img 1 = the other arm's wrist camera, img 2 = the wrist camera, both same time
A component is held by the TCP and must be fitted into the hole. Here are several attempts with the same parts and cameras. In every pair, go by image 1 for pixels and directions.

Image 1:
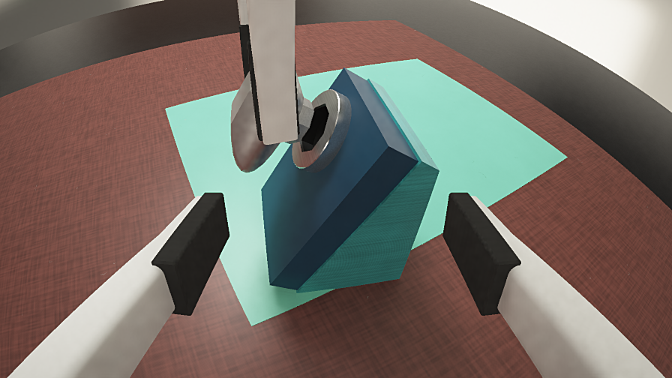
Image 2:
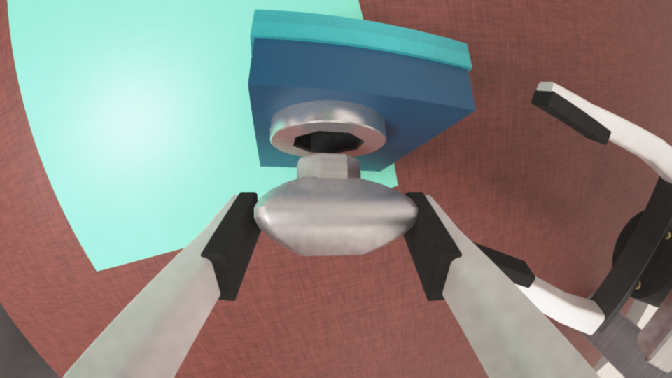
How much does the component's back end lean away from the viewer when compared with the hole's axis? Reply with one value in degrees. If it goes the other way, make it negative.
-1

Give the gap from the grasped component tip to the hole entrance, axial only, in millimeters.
7.0

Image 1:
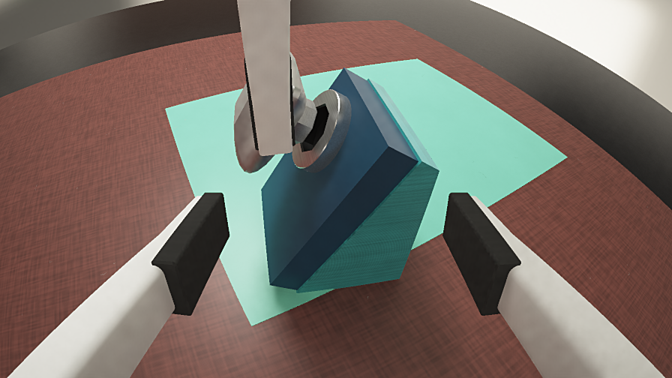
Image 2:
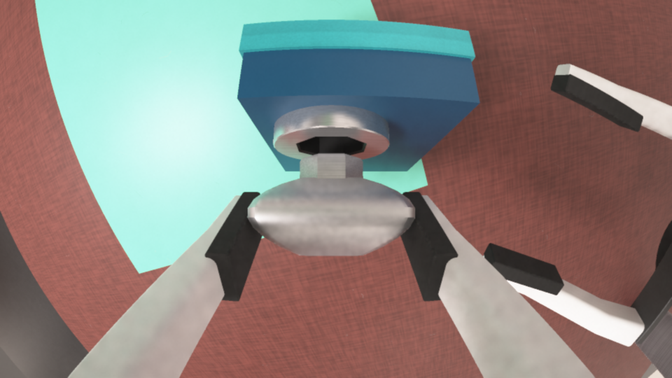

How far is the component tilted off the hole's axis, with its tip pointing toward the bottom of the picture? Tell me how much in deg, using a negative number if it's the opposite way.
0

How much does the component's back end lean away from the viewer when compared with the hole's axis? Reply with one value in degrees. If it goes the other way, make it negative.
0

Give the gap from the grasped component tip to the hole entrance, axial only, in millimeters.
5.4

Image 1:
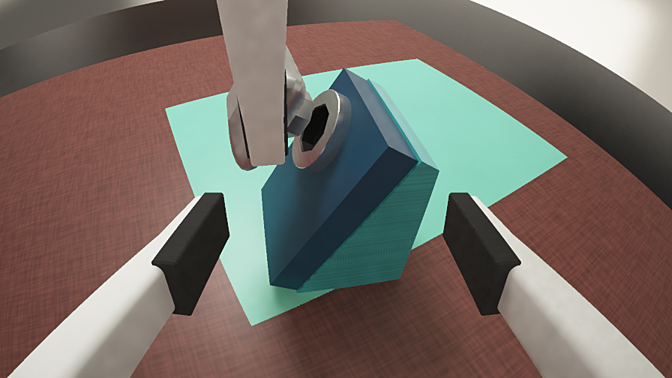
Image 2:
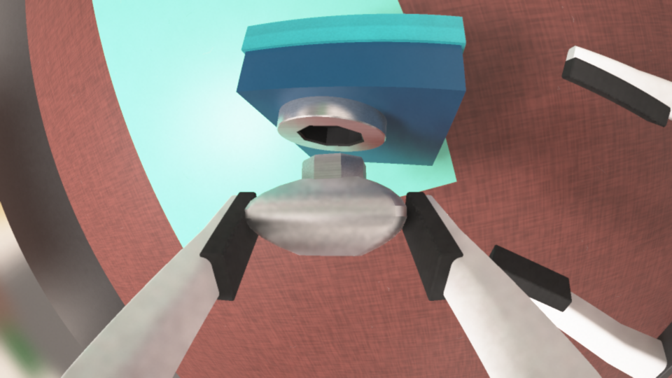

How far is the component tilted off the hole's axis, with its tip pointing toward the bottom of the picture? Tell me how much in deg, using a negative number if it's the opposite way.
-2

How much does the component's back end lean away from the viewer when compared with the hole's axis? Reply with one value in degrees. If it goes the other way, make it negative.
-5

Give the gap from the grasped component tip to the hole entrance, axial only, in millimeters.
11.1

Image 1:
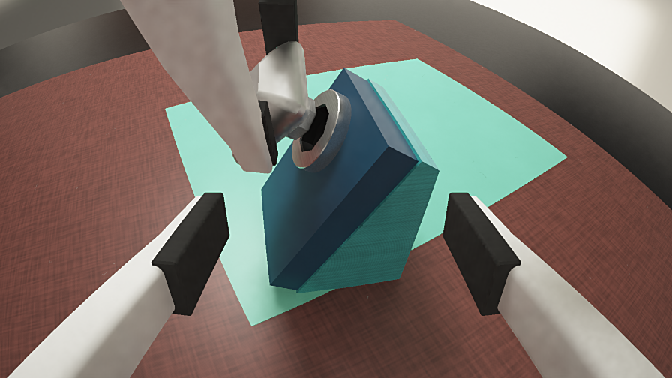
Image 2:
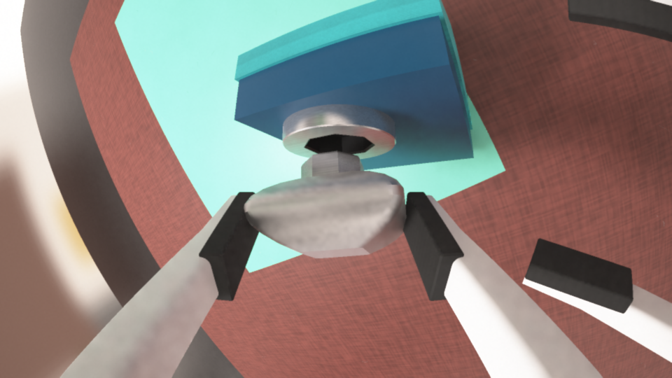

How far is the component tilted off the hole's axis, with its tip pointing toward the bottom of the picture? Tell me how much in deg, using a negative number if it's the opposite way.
+4

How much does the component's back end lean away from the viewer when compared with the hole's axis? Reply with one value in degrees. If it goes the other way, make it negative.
-10

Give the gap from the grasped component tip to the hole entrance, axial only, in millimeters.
6.9

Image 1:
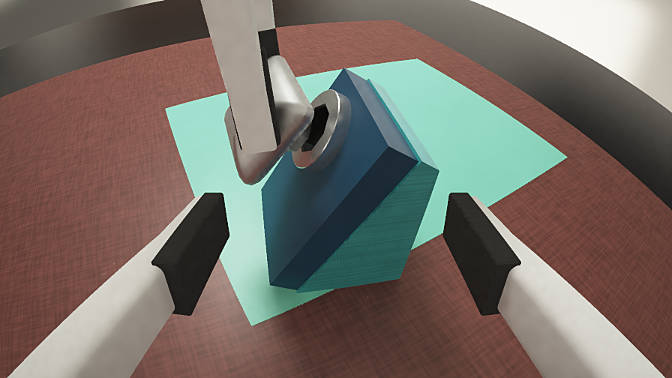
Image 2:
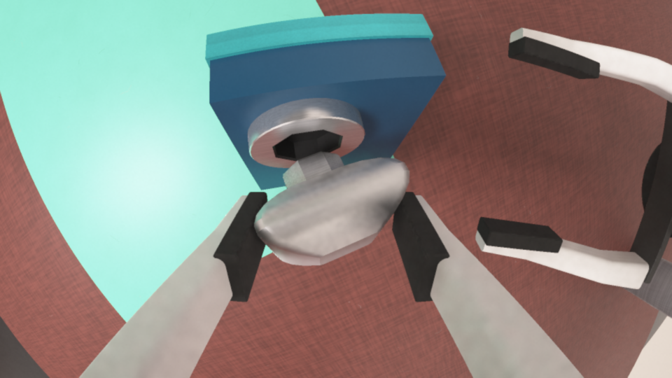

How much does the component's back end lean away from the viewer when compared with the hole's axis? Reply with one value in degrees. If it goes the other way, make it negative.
-15

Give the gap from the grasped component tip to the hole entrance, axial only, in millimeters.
6.7
